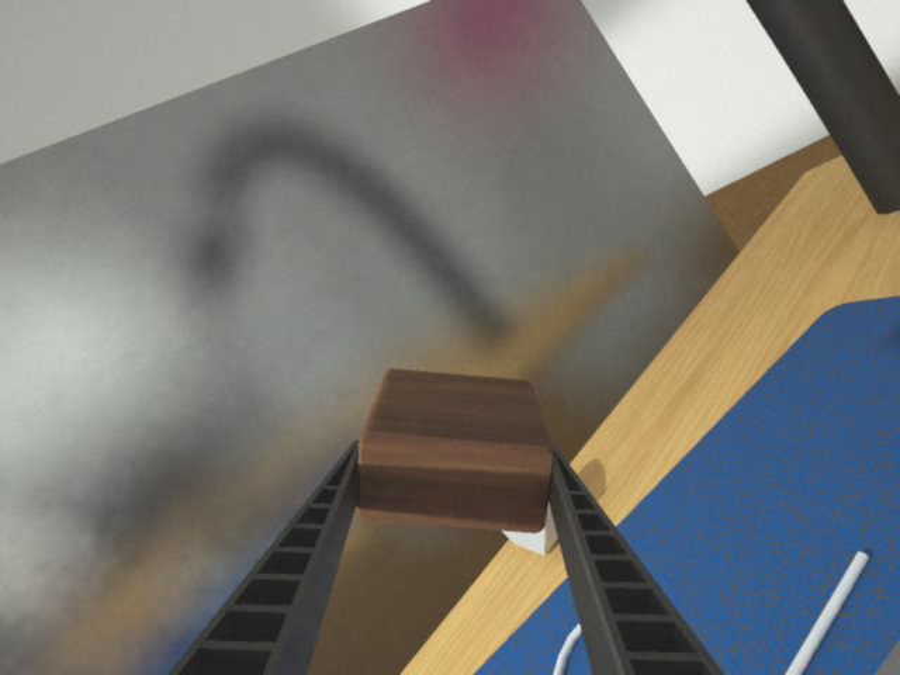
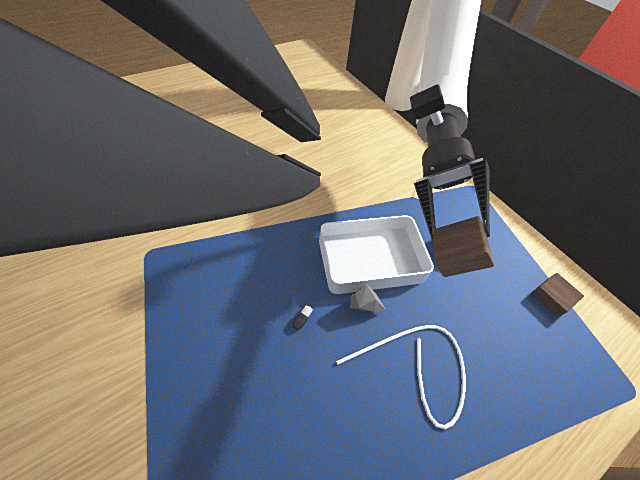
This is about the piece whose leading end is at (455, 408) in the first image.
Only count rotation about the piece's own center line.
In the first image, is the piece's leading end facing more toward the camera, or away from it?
Away
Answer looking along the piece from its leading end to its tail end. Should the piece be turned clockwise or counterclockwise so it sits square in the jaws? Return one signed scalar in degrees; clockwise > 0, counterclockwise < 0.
4
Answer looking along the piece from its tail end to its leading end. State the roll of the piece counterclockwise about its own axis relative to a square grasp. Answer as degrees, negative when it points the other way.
-4
